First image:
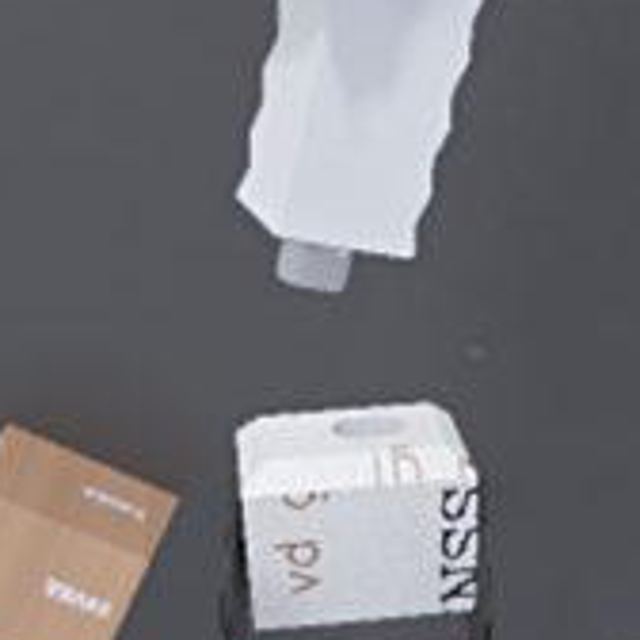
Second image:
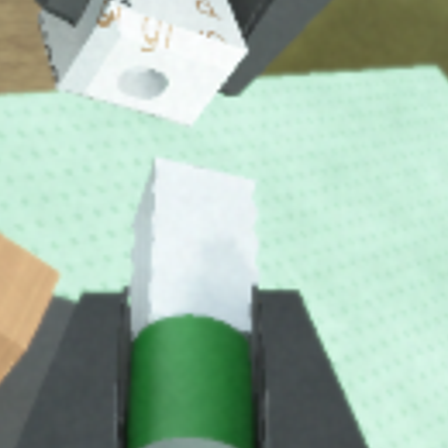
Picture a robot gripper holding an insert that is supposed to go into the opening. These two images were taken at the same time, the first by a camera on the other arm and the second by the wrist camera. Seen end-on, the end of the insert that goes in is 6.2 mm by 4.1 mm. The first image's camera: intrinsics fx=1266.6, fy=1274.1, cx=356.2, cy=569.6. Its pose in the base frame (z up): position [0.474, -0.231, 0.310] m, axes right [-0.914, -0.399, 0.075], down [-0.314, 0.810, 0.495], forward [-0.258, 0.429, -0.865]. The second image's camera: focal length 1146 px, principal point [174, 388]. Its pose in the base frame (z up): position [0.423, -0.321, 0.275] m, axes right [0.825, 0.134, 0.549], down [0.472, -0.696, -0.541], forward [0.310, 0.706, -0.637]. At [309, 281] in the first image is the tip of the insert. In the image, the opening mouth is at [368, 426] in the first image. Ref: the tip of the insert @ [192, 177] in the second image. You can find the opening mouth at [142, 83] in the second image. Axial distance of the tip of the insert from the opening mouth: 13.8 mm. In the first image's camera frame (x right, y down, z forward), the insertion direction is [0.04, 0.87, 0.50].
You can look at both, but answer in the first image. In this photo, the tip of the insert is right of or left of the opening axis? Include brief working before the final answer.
Tip at [309, 281], opening at [368, 426]
Gap along the axis ≈ 13.8 mm
Pushed straight in, it lands at [318, 425]
Its miss has a component of 49.1 px left
Scale that way ≈ 10.67 px/mm
Offset = 49.1 / 10.67 = 4.6 mm
Answer: Left

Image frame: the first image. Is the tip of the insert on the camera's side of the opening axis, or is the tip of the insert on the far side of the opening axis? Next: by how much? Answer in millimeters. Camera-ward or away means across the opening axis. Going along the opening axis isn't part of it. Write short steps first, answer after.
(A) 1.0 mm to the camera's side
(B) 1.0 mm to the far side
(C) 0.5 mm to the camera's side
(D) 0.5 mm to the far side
The first image: tip at [309, 281], opening at [368, 426]
The second image: tip at [192, 177], opening at [142, 83]
Let g be the gap along the axis, d the offset away from the first image's camera, and s the offset to the right in the first image
s ≈ -4.6 mm
In the first image it looks 13.0 mm out along the axis: 0.92 g + 0.4 d + 0.01 s = 13.0
In the second image it looks 2.3 mm across the axis (right is positive): -0.75 d - 0.66 s = 2.3
Solving: g = 13.8 mm, d = 1.0 mm
Answer: B

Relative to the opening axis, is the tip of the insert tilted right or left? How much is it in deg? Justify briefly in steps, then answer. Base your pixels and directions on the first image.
Tip at [309, 281]
20 mm back along its center line: [368, 44]
If it were straight, that would be at [294, 37]
The difference has a component of 73.4 px right
At about 12.32 px/mm, that's 73.4 / 12.32 = 6.0 mm
Its tail end leans asin(6.0 / 20) = 17° that way, so its tip points left
Answer: 17 degrees left

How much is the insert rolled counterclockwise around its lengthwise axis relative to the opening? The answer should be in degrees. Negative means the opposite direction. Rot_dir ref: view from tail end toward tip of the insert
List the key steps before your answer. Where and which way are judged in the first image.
Across its tip, its midline runs from [277, 276] to [341, 285]
Matched to the opening, that would run from [276, 273] to [343, 288]
So it's rolled about 15° counterclockwise
Answer: 15

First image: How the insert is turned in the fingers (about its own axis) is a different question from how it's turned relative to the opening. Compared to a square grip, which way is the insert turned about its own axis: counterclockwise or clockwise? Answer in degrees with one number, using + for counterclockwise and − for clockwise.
-17
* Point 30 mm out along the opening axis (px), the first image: [354, 85]
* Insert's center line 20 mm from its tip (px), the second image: [191, 291]
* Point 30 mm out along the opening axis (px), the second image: [202, 267]
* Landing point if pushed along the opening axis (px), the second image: [166, 98]

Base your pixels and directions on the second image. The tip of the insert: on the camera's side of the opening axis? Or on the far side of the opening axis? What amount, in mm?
4.1 mm to the far side

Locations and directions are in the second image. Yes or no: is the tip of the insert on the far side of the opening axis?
Yes
